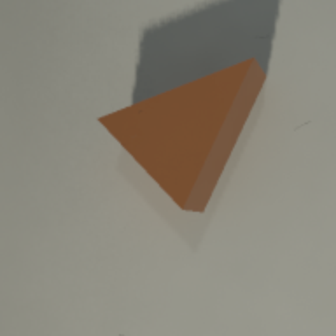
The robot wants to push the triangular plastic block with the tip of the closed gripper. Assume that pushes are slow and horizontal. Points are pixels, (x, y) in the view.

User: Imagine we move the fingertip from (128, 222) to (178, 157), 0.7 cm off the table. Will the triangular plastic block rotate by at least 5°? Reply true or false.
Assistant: false
